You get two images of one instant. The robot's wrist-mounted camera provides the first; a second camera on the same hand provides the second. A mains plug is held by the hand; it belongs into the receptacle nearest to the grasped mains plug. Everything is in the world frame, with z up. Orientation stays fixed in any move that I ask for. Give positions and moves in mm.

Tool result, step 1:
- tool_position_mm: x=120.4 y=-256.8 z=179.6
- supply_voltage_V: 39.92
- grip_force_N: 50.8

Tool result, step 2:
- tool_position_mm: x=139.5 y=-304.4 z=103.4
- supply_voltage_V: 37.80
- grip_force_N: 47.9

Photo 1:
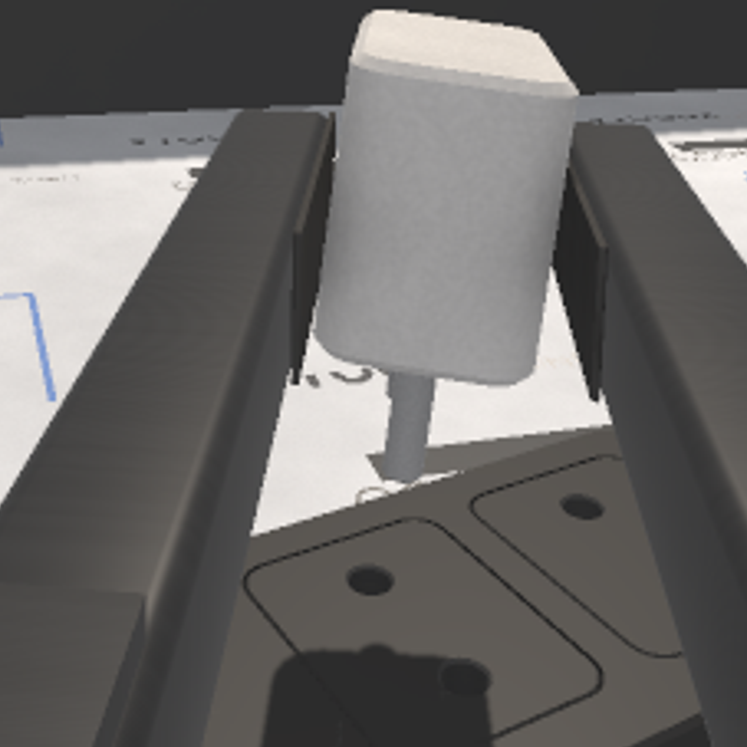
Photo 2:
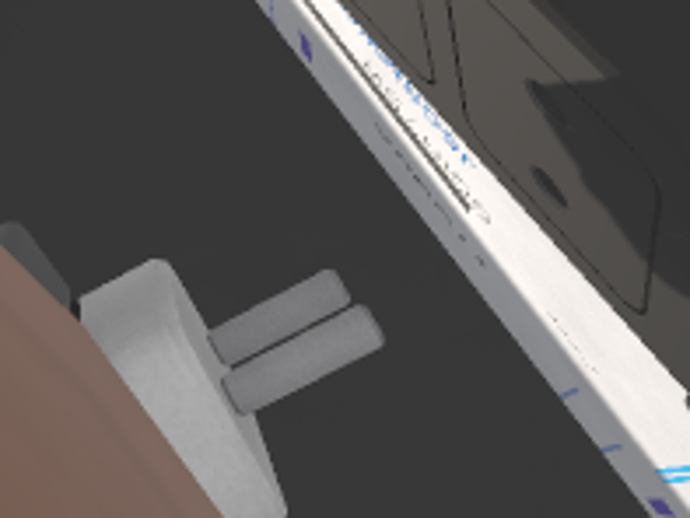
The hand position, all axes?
x=139.5 y=-304.4 z=103.4
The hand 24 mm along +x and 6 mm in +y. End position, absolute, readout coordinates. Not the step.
x=163.5 y=-298.4 z=103.4
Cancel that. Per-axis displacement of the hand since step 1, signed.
x=19.1 y=-47.6 z=-76.2
